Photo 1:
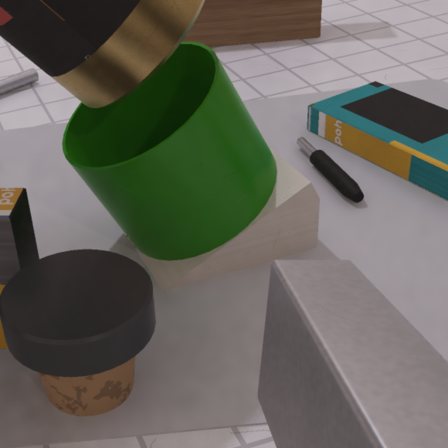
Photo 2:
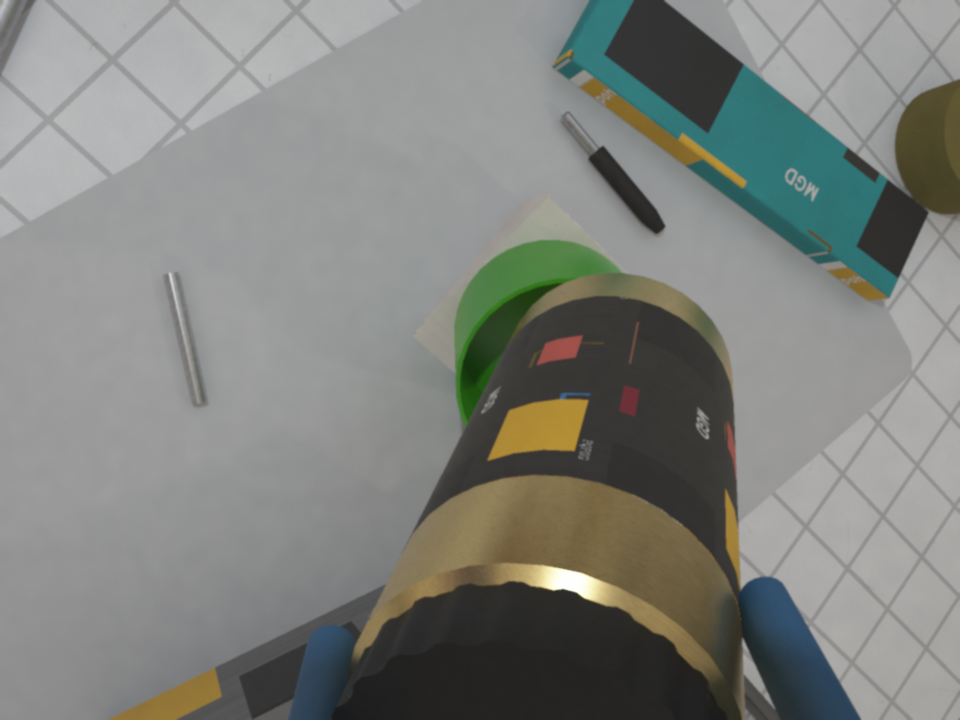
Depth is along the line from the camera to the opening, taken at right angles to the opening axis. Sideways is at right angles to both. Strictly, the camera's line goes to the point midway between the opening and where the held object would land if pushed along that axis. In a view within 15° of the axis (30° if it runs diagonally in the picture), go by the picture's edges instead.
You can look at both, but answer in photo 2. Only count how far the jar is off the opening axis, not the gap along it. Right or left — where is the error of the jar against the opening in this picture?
Right
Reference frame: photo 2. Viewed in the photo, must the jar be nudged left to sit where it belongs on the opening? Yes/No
Yes
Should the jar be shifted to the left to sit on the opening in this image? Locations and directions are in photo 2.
Yes
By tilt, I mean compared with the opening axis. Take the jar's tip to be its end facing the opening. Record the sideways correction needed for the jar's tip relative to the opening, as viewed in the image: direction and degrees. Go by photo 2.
Left, 16°
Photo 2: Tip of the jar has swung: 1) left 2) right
2
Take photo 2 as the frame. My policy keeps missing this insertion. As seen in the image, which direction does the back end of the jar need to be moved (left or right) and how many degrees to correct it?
Right, 16 degrees
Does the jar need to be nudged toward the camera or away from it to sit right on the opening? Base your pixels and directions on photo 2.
Away from it
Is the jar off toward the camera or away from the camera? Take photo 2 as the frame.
toward the camera
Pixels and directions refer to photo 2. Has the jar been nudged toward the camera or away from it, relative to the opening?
Toward it
